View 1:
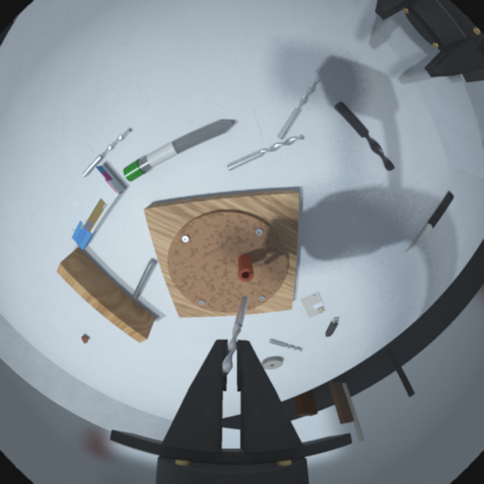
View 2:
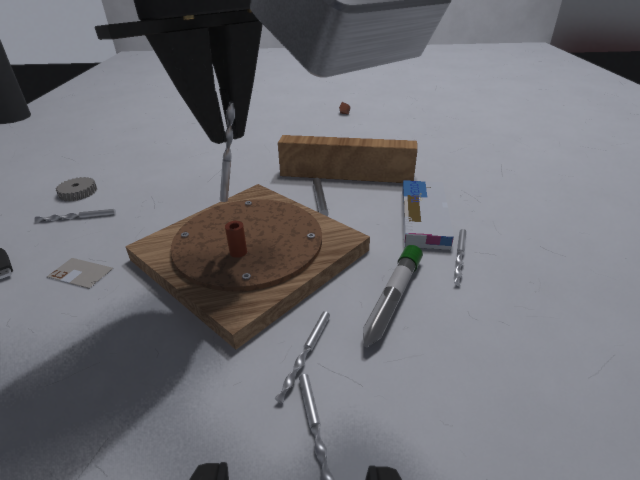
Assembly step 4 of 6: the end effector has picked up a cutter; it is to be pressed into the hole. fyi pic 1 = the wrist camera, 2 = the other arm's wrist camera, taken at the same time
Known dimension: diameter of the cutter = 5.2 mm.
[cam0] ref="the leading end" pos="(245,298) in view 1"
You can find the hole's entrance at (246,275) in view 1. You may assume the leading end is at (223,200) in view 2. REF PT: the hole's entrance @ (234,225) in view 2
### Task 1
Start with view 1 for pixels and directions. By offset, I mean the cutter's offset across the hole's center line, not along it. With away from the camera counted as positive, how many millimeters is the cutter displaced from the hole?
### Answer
10 mm

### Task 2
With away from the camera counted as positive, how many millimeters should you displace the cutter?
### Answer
-10 mm

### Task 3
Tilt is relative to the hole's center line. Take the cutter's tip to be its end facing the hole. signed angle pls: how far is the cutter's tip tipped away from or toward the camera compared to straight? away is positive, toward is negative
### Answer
+7°

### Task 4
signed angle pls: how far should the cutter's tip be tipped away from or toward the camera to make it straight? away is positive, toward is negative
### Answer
-7°

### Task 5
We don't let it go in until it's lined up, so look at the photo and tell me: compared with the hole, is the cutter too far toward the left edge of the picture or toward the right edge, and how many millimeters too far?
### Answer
Toward the left edge, 2 mm

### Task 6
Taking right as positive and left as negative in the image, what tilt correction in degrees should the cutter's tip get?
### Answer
-11°

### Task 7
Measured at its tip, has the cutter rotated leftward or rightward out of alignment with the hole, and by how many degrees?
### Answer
Rightward, 11°
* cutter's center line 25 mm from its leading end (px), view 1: (239,322)
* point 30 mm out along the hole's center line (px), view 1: (248,304)
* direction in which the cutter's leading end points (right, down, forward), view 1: [0.16, -0.35, 0.92]
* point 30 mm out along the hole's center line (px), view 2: (227,183)
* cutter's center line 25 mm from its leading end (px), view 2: (226,164)
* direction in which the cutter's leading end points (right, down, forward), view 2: [-0.19, 0.83, 0.53]
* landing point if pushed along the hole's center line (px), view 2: (226,218)
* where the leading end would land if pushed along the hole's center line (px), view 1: (244,286)

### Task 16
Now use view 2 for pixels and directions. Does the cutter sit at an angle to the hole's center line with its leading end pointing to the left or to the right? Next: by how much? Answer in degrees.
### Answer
left, 12 degrees
